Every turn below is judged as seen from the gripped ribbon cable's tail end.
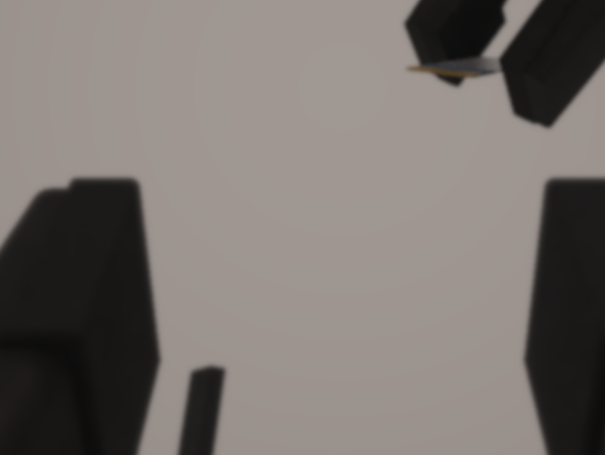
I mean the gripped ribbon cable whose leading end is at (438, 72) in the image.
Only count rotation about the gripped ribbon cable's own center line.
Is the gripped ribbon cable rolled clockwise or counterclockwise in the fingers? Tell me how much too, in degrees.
Clockwise, 17°

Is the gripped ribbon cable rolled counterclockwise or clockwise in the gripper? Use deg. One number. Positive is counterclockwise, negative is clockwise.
-17
